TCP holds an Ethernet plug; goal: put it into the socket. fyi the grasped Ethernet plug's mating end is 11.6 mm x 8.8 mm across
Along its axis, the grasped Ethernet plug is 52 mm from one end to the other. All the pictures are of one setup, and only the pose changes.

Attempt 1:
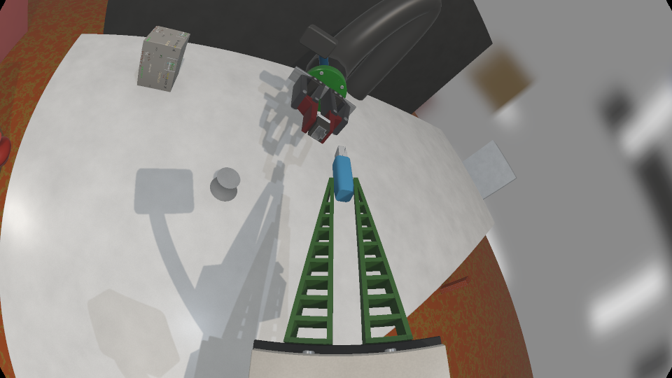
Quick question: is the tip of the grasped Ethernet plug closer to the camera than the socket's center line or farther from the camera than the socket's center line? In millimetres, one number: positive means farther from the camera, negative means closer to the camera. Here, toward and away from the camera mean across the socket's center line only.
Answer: 10

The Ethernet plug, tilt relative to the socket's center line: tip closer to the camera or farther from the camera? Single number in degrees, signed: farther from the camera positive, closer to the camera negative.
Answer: -5

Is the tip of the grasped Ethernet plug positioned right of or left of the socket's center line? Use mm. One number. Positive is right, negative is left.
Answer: 20

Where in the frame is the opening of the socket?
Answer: (318,133)

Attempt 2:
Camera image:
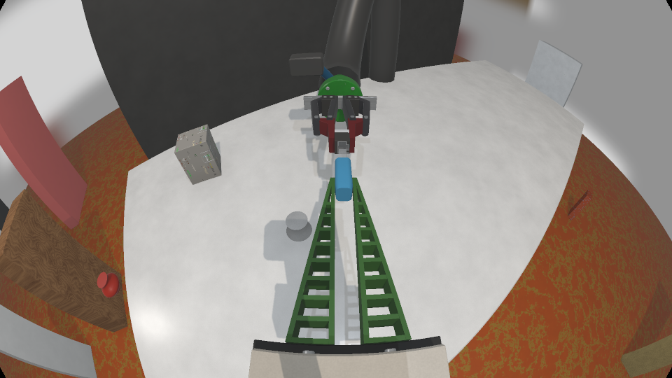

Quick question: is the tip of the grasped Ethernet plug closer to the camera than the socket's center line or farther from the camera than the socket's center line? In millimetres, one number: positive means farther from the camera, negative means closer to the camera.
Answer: 0

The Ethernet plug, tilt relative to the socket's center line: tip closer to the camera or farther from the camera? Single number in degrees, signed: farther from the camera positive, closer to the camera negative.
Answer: 0

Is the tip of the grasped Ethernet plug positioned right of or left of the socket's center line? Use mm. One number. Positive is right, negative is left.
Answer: 0

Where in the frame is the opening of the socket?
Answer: (342,147)

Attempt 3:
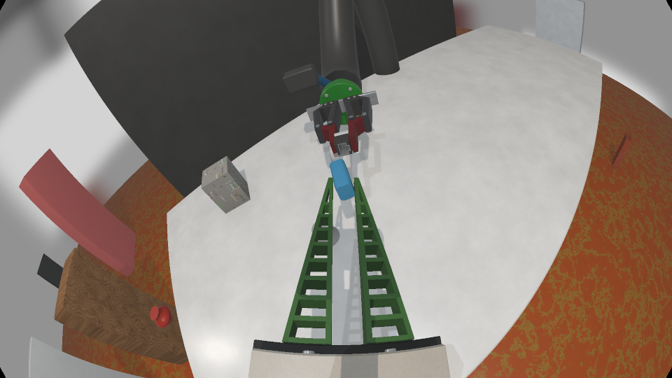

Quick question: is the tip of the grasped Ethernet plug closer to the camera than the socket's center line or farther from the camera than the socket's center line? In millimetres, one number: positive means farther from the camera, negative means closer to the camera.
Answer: 2

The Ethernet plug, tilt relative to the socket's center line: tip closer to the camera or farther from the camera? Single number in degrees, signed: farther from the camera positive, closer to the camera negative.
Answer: 6

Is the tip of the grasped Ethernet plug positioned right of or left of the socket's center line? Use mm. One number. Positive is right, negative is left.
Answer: -7

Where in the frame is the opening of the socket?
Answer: (343,149)

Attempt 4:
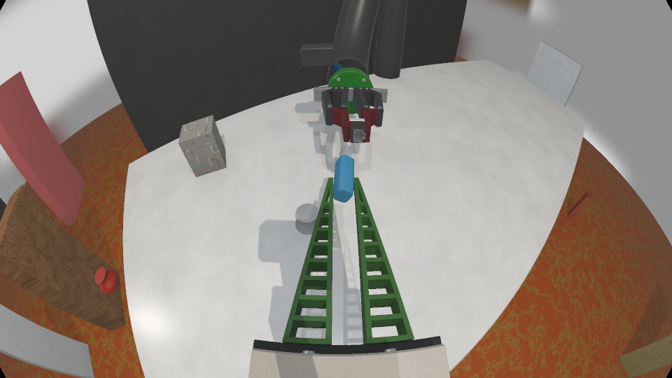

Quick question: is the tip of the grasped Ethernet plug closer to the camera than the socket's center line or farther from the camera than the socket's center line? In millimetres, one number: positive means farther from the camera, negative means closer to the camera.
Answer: 6

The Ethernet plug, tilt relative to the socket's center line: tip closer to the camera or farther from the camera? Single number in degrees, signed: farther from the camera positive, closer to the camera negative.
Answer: -6

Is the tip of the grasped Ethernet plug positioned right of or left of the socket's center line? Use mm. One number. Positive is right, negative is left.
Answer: -13

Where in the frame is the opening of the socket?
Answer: (358,136)

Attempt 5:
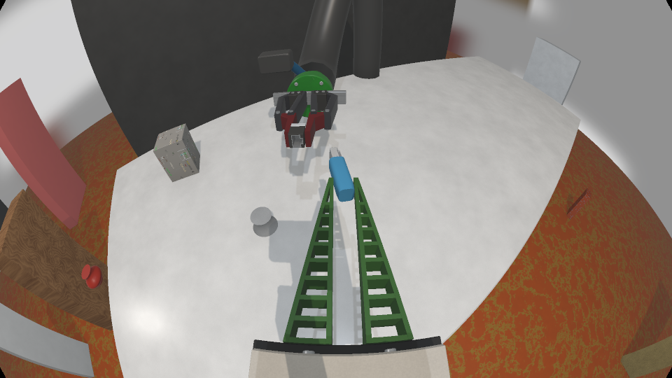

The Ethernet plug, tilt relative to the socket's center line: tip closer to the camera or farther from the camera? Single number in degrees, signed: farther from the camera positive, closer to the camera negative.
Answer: -2

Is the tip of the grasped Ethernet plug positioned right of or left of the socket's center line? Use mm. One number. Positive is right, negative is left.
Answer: 34

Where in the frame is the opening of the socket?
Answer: (296,141)

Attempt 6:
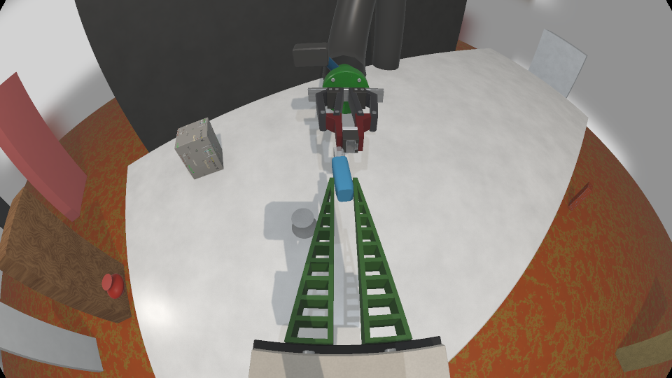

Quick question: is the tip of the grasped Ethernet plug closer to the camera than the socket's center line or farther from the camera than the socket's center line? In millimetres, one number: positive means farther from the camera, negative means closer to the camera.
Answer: 1

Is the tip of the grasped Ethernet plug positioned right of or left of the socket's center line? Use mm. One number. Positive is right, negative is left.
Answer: -12

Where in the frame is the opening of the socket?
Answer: (350,146)

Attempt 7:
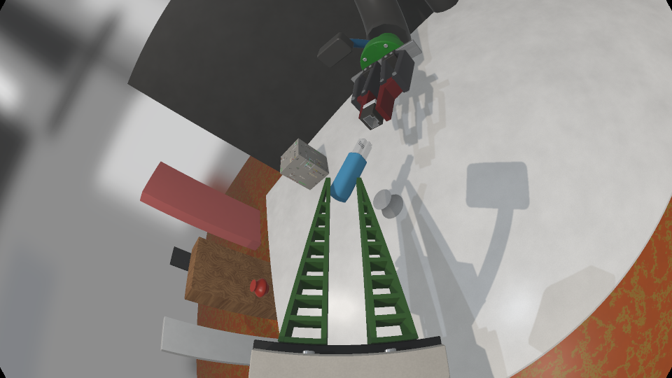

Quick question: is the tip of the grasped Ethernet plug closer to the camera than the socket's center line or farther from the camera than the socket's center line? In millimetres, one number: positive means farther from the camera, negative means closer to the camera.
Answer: 5

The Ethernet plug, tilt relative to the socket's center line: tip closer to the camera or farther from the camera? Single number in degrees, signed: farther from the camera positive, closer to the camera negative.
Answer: -16

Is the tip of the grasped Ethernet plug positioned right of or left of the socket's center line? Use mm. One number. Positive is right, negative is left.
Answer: -1

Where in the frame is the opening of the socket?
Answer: (371,122)
